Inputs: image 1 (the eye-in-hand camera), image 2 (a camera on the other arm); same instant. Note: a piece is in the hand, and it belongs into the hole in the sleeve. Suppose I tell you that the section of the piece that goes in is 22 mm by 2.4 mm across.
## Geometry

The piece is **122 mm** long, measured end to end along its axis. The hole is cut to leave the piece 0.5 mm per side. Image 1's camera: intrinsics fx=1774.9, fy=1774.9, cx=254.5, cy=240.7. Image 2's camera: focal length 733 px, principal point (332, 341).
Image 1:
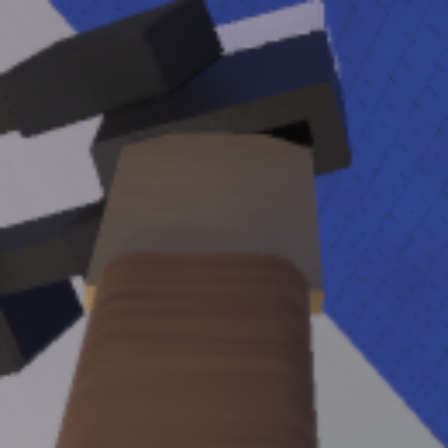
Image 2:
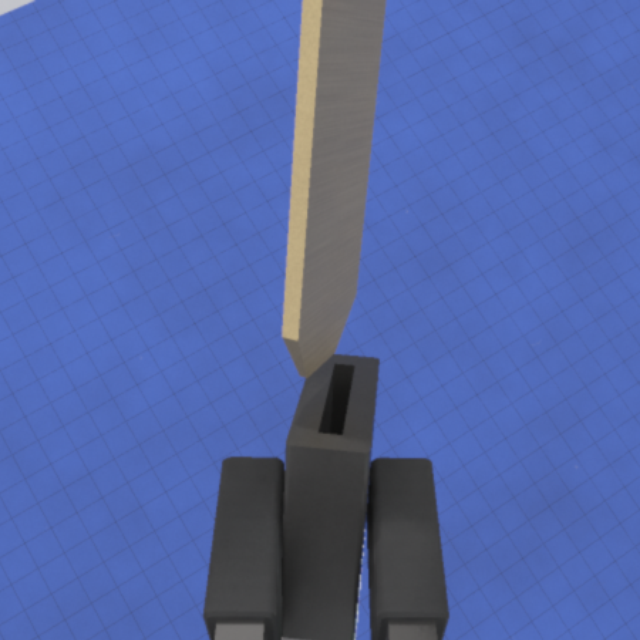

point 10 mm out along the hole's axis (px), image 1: (218, 177)
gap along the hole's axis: 4.6 mm
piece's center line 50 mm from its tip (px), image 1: (204, 286)
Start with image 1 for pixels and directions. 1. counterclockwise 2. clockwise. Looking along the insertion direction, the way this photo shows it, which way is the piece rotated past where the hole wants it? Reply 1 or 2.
2
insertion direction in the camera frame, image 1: [0.02, -0.31, 0.95]
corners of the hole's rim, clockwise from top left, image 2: (334, 363), (355, 365), (342, 435), (317, 432)
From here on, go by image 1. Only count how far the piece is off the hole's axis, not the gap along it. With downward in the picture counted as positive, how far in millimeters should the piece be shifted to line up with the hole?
+3.5 mm
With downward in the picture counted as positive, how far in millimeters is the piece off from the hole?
-3.5 mm
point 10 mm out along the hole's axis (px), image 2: (342, 334)
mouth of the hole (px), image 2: (338, 395)
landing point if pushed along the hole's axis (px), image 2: (316, 391)
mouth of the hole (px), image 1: (220, 155)
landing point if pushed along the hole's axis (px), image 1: (220, 128)
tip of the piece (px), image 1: (218, 138)
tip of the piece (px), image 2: (318, 363)
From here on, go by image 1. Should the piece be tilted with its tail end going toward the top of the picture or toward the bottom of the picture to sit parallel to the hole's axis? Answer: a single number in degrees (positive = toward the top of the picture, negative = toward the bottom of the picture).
+2
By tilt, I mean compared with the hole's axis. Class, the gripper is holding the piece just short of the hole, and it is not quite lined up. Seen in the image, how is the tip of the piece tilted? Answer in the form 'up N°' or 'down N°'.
up 2°
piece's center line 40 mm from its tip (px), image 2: (341, 81)
